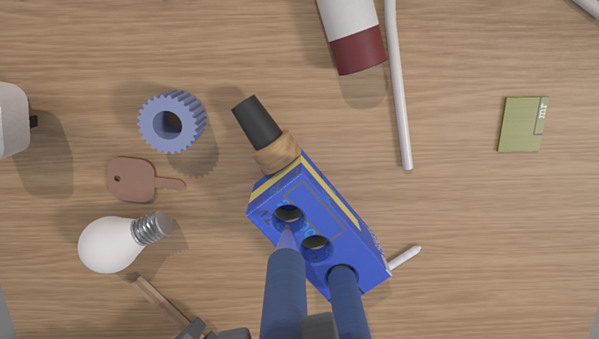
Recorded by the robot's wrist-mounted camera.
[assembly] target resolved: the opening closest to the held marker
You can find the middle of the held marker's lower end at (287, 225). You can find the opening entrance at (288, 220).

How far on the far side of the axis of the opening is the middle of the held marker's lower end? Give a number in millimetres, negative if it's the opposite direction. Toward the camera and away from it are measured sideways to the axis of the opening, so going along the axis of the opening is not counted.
-1.8
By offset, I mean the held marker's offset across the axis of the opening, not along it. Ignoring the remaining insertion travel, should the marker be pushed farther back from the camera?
Yes.
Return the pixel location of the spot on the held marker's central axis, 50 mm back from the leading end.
(285, 292)
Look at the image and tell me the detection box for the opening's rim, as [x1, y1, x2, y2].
[271, 205, 304, 235]
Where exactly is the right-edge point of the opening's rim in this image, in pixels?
(304, 221)
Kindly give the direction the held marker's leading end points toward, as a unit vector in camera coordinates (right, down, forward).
[-0.01, -0.33, 0.95]
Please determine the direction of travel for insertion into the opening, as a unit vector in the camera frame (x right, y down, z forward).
[0.00, -0.32, 0.95]
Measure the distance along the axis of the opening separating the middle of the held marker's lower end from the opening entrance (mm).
8.8 mm
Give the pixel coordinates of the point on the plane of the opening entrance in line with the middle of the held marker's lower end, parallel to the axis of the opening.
(287, 217)
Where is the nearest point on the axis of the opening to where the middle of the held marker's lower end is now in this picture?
(287, 228)
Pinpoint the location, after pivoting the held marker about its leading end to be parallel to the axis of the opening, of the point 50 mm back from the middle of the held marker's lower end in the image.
(284, 292)
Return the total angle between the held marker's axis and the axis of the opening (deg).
0°
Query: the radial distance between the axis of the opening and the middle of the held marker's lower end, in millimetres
1.9 mm
